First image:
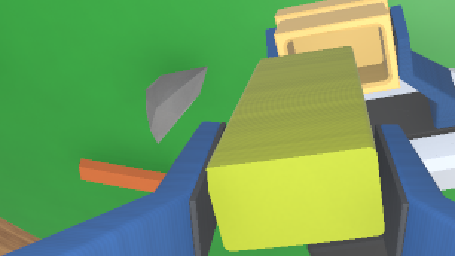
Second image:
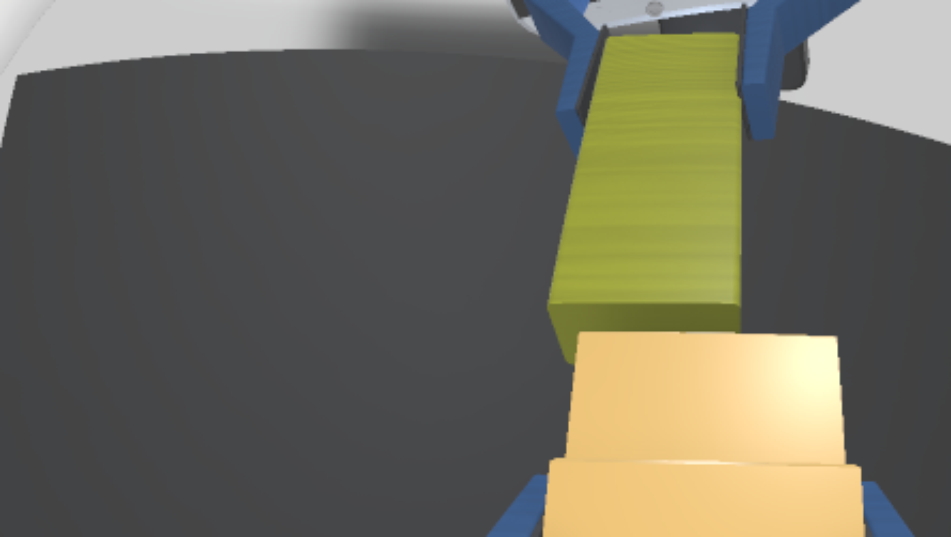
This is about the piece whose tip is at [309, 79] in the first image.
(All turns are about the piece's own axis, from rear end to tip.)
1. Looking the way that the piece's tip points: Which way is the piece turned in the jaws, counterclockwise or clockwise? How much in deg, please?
10° counterclockwise

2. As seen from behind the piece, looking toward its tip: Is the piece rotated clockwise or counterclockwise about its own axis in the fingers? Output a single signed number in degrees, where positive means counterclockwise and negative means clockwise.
10
